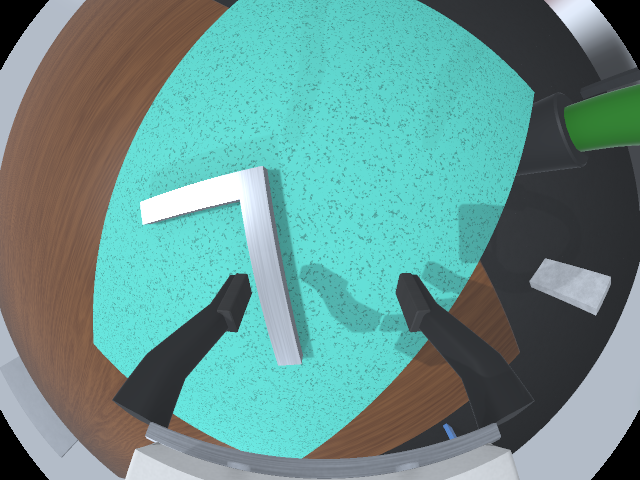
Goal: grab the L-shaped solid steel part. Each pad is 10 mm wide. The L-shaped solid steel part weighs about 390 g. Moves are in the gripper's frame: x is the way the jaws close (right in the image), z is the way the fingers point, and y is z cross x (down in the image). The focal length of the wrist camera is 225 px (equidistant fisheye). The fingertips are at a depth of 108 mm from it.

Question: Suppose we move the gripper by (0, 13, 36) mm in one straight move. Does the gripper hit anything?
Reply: Yes.
